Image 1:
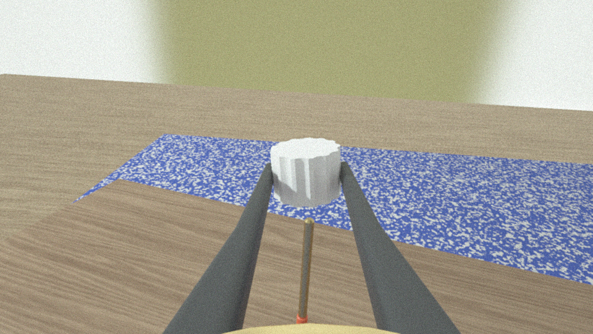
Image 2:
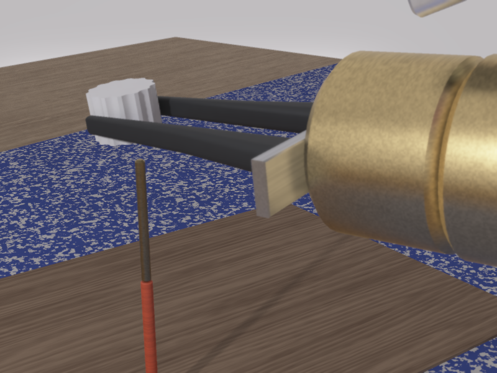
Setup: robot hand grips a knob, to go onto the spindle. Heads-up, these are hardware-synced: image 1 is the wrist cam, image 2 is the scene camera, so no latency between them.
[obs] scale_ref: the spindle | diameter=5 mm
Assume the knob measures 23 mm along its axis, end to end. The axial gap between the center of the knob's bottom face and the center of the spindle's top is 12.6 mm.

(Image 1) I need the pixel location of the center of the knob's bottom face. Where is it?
(307, 192)

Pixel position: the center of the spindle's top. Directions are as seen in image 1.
(309, 218)

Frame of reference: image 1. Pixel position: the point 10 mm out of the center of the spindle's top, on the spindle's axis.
(310, 201)

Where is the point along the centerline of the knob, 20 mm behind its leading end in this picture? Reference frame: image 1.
(305, 153)

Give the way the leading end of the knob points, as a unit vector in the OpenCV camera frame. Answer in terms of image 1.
[0.06, 0.94, 0.35]

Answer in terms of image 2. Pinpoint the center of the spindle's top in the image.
(139, 159)

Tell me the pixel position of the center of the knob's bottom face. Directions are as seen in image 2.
(129, 134)

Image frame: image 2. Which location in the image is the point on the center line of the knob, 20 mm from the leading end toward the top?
(121, 94)

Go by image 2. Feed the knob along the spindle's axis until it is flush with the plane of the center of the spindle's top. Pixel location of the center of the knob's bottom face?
(131, 158)

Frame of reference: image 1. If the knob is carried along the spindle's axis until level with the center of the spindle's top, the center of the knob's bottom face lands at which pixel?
(306, 214)

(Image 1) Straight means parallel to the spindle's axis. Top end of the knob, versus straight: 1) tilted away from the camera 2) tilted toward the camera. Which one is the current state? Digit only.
1

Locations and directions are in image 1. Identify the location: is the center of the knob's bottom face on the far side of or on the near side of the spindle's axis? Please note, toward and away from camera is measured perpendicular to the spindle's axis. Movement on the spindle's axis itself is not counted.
far side

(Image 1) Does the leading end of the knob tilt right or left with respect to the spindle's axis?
right
